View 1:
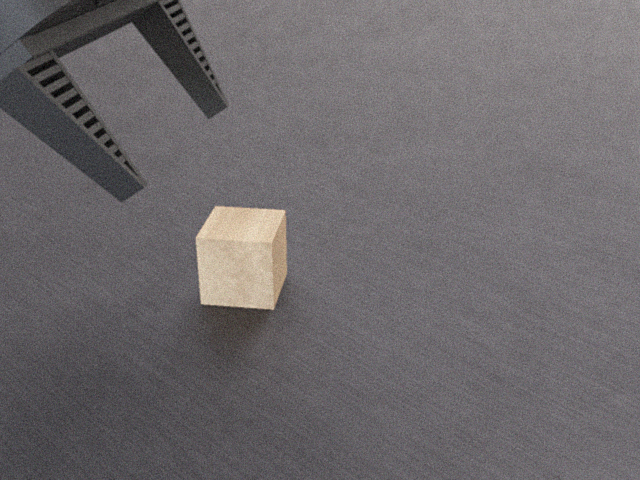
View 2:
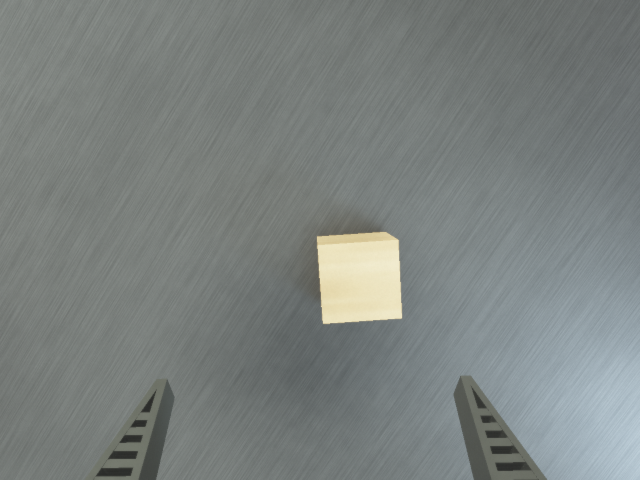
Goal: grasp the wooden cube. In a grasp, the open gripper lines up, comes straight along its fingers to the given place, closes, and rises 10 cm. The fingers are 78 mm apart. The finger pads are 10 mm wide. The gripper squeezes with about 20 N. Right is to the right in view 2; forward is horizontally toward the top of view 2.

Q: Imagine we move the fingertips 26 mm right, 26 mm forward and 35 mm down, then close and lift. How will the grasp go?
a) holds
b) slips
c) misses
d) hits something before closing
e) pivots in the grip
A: a

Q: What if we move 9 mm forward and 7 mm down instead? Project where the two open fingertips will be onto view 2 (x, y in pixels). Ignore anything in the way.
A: (178, 348) and (450, 345)
